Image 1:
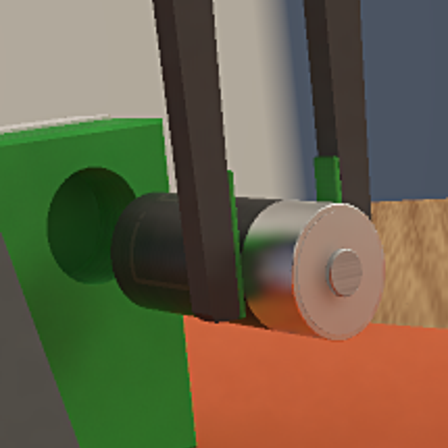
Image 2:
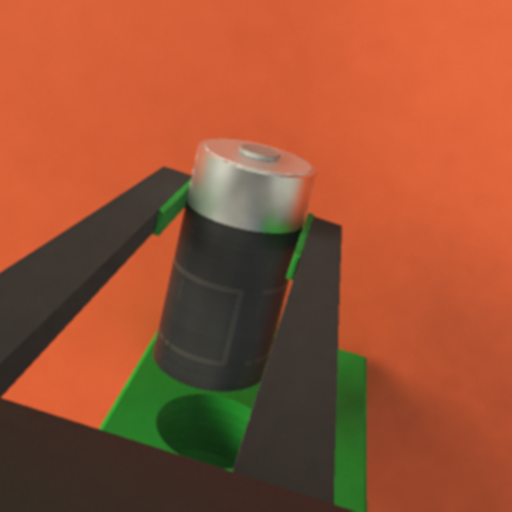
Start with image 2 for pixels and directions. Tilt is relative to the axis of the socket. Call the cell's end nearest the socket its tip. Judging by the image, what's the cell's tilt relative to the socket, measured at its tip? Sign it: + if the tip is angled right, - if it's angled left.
3°

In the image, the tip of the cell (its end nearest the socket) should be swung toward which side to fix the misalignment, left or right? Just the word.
left

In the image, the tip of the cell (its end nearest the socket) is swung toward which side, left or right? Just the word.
right

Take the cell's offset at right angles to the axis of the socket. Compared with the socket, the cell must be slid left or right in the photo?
Right

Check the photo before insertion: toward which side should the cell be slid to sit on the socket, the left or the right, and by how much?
The right, 5.6 mm

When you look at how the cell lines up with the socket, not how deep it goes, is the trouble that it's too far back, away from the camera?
Yes

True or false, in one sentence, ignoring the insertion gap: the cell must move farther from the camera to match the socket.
False, it must not move farther from the camera.
